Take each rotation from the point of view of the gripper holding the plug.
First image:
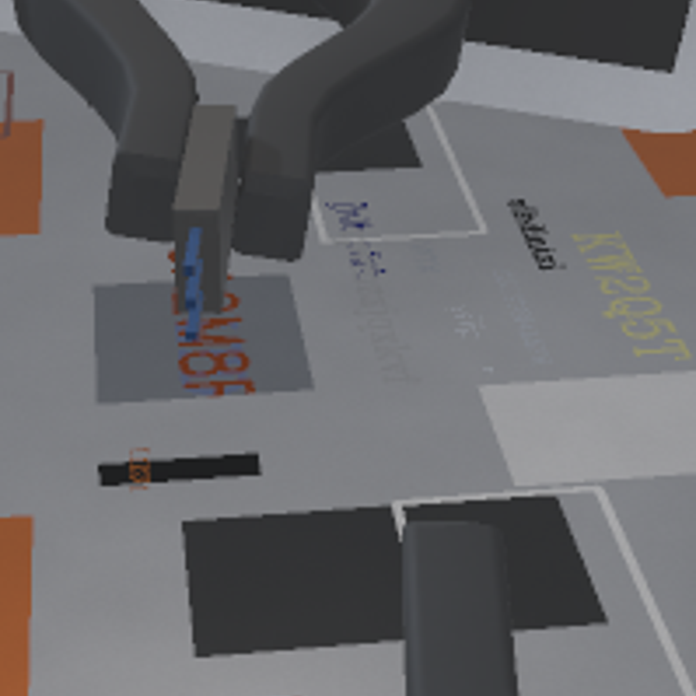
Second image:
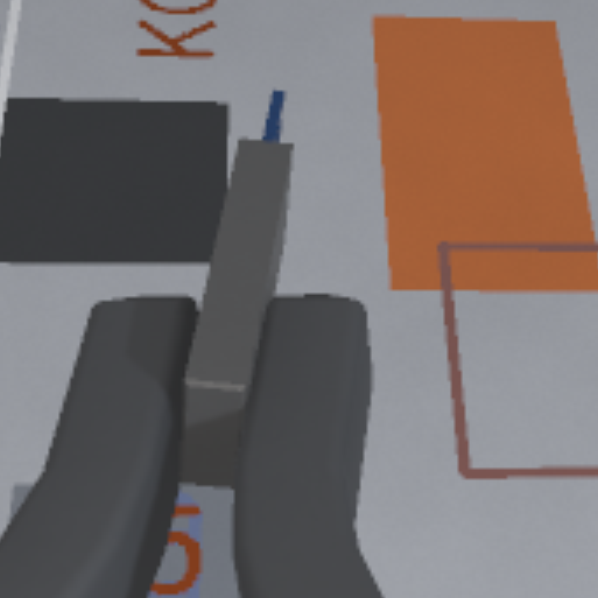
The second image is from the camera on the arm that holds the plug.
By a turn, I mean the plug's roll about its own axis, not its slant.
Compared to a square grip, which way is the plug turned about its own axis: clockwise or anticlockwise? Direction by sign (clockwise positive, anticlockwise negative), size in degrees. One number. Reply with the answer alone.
9
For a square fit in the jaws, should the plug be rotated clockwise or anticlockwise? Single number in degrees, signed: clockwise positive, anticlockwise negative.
-9
